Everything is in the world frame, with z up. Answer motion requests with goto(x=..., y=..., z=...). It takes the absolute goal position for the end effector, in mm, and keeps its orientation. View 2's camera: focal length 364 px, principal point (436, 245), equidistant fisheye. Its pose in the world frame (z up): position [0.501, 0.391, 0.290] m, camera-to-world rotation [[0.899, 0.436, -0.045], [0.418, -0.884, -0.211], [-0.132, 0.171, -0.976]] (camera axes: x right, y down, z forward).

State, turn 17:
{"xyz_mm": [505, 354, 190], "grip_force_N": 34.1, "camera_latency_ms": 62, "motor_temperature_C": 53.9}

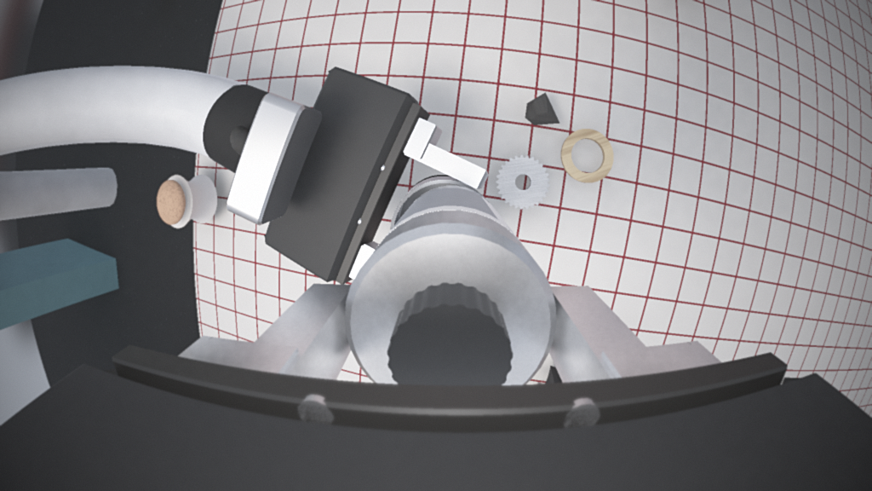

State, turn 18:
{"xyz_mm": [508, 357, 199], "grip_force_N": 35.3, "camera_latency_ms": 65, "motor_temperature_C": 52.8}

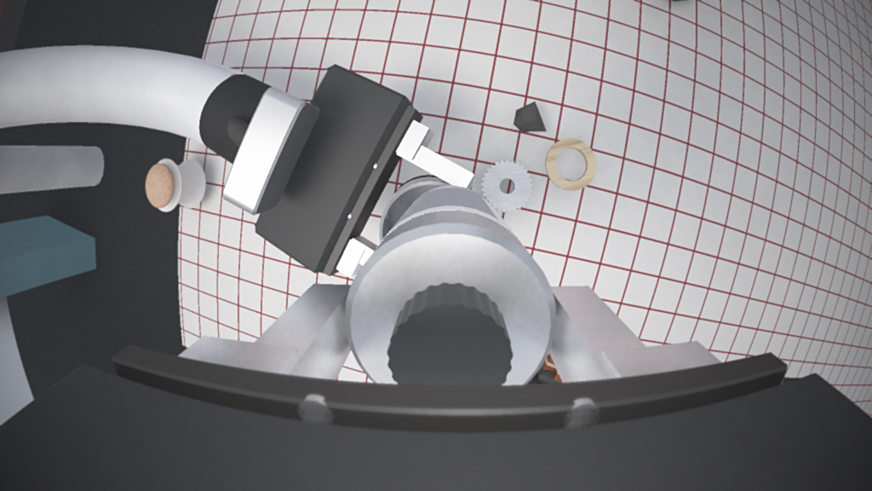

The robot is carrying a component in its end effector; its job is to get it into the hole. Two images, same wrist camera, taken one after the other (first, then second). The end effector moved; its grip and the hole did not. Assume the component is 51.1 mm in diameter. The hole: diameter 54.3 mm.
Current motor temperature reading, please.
52.8 C
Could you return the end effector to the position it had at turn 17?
goto(x=505, y=354, z=190)
